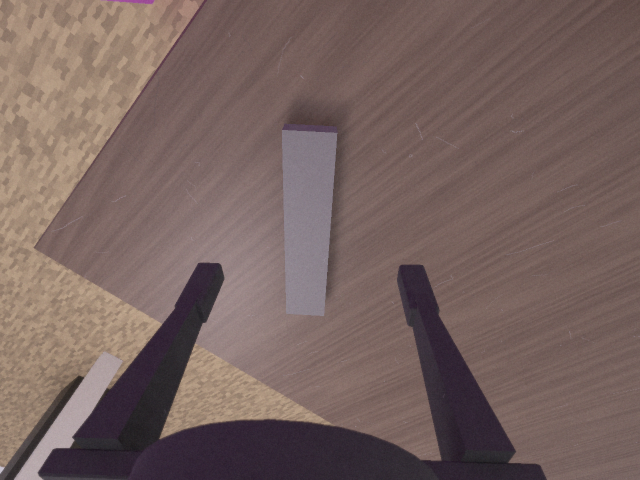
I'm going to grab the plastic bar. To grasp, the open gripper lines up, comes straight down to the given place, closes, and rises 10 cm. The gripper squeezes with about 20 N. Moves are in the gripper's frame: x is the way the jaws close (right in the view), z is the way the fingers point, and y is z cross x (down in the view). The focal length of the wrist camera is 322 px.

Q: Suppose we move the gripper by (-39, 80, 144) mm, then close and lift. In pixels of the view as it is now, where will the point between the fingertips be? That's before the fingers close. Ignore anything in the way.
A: (280, 238)

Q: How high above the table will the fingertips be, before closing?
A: 13 mm

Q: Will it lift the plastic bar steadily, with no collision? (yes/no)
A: no

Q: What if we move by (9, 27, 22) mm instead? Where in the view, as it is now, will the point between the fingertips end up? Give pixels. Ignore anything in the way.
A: (329, 283)

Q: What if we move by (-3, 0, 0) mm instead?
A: (302, 272)
